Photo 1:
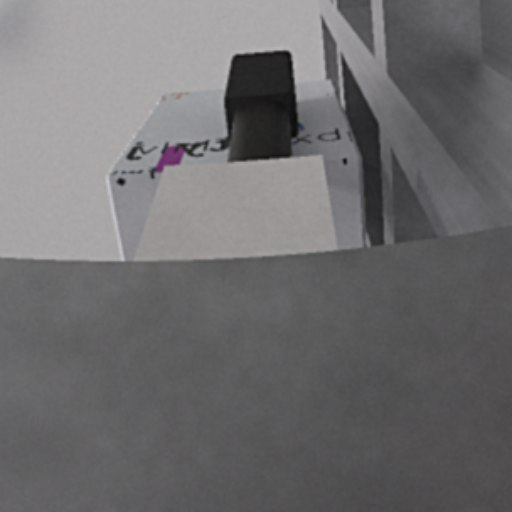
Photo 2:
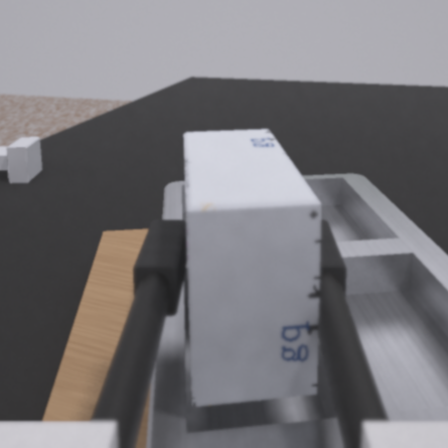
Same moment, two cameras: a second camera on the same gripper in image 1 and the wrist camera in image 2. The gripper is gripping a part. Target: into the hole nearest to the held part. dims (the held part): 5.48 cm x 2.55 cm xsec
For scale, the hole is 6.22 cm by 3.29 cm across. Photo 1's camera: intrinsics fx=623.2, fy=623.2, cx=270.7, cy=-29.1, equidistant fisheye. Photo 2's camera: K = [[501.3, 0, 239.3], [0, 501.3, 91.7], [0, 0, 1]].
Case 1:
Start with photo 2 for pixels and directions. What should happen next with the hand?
It's lined up and straight, so guide it straight in.
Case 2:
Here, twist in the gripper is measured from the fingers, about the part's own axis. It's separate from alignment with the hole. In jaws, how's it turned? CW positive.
-7°
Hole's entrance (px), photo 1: (360, 153)
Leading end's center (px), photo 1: (348, 167)
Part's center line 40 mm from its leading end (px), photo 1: (160, 181)
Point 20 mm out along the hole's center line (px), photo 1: (265, 162)
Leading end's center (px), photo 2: (239, 319)
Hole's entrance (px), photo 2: (248, 325)
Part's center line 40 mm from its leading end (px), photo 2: (238, 170)
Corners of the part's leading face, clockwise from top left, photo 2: (190, 268), (267, 263), (312, 394), (196, 406)
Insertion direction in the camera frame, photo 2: [0.00, 0.98, 0.18]
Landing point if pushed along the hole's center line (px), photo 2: (239, 328)
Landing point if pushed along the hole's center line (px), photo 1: (361, 165)
